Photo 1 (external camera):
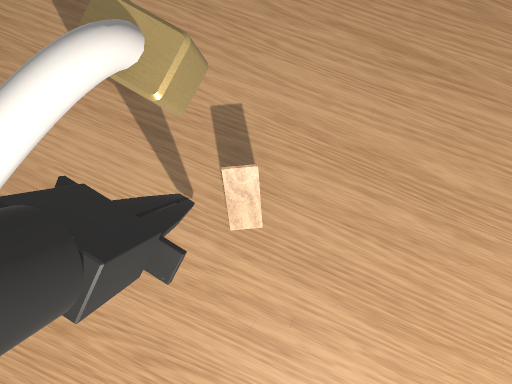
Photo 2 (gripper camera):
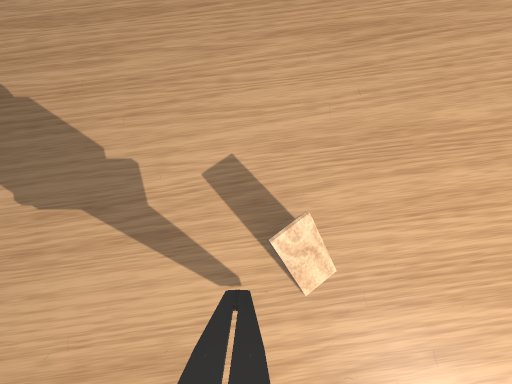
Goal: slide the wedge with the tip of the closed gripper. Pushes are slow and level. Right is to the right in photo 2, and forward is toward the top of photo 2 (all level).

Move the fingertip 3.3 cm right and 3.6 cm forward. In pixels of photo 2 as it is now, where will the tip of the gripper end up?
[279, 243]

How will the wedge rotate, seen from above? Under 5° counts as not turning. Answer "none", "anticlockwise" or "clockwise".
clockwise
